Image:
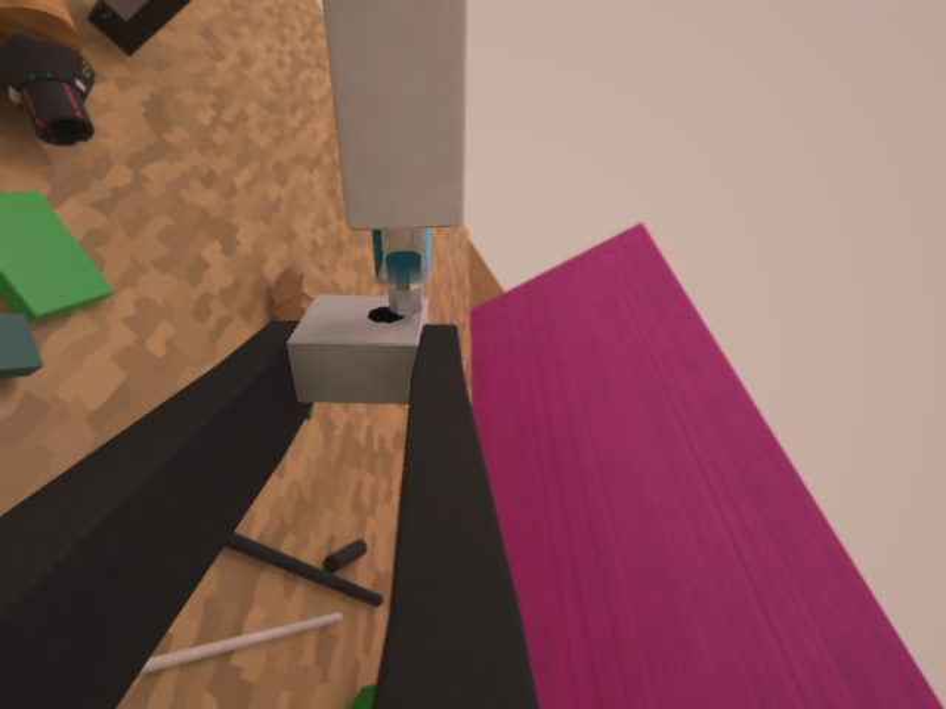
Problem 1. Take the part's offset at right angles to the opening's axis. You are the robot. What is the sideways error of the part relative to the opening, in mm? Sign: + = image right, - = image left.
+5 mm
